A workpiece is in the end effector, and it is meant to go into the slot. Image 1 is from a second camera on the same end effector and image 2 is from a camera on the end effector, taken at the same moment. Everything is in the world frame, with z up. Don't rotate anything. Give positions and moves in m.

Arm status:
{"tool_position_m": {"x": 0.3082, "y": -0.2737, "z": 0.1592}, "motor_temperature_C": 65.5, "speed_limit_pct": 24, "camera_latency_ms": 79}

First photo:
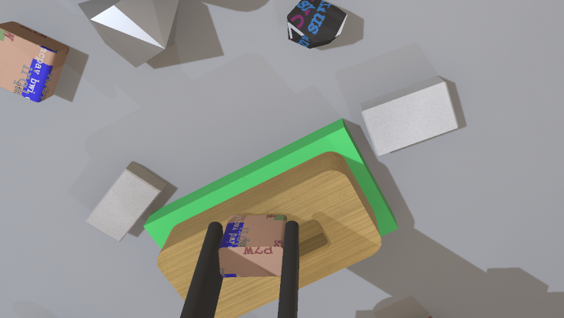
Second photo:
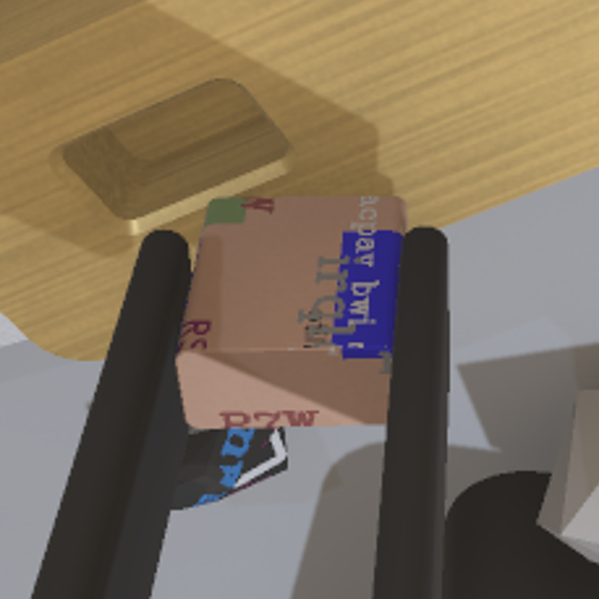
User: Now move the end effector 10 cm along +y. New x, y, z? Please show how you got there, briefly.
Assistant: Now at {"x": 0.3082, "y": -0.2737, "z": 0.1592}
Move by {"x": 0.0000, "y": 0.1000, "z": 0.0000}
x: 0.3082 + 0.0000 = 0.3082
y: -0.2737 + 0.1000 = -0.1737
z: 0.1592 + 0.0000 = 0.1592
Answer: {"x": 0.3082, "y": -0.1737, "z": 0.1592}

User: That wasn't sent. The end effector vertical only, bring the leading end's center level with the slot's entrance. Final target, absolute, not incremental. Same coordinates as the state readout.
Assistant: {"x": 0.3082, "y": -0.2737, "z": 0.1567}
